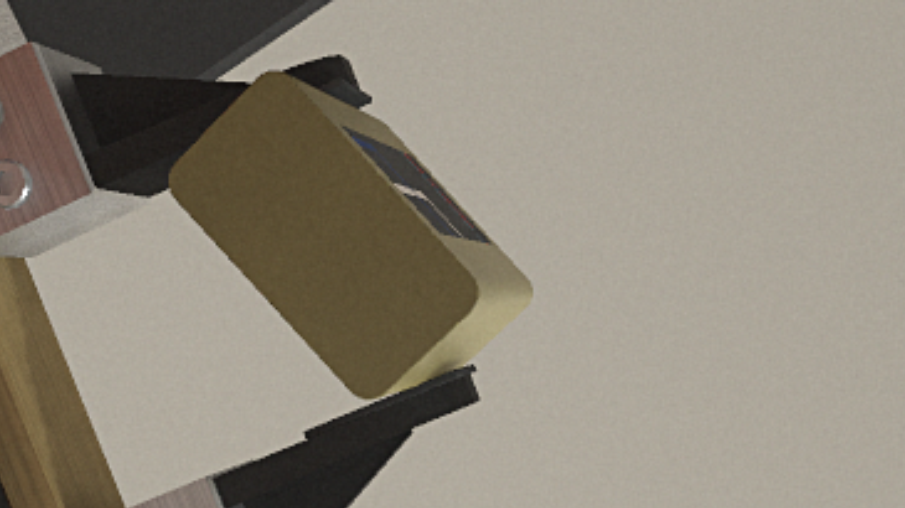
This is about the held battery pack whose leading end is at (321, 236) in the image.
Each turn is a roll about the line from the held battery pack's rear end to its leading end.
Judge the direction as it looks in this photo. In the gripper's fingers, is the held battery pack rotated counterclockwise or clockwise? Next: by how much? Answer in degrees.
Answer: 21° counterclockwise

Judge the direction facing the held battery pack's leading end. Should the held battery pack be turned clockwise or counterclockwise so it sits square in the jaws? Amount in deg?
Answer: 21° clockwise

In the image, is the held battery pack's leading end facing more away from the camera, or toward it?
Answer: toward
